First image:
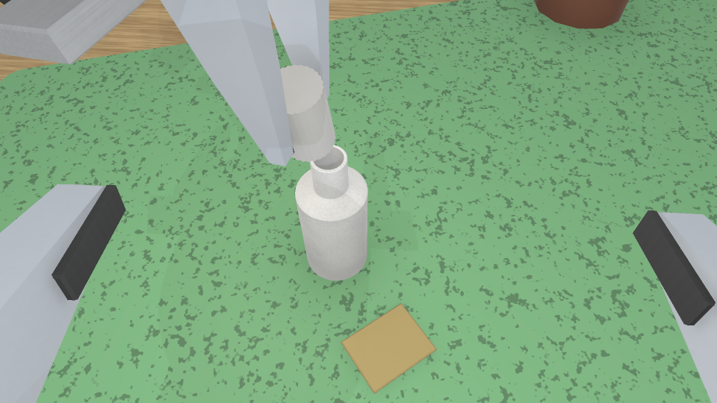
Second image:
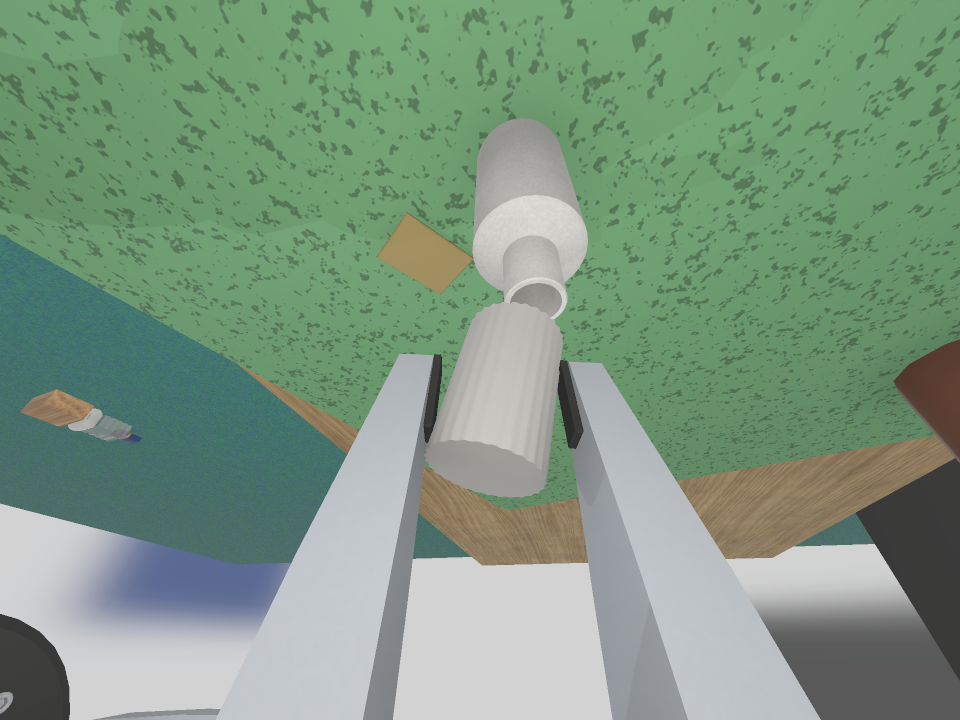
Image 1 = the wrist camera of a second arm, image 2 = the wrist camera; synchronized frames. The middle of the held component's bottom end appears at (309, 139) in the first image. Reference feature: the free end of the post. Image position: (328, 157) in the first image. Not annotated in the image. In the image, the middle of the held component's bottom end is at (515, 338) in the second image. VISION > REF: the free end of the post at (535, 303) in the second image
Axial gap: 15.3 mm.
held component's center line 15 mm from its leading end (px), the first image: (301, 115)
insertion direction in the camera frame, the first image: [0.01, 0.59, 0.81]
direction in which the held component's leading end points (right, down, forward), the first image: [0.08, 0.42, 0.90]
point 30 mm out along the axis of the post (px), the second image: (548, 411)
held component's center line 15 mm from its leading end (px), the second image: (501, 397)
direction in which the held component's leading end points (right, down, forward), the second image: [0.23, -0.75, 0.63]
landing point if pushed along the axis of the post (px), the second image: (512, 289)
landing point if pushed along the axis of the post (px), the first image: (313, 166)
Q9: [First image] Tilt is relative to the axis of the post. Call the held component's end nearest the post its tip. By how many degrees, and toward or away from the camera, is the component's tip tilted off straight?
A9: 11 degrees, away from the camera.
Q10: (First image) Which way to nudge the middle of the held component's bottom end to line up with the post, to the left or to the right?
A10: right
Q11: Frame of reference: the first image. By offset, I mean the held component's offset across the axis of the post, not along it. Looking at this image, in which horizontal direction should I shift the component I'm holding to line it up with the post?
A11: To the right.
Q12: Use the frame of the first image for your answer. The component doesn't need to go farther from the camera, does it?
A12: Yes, it does.
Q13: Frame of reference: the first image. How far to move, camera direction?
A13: 3.6 mm away from the camera.
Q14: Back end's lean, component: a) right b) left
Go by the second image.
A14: b
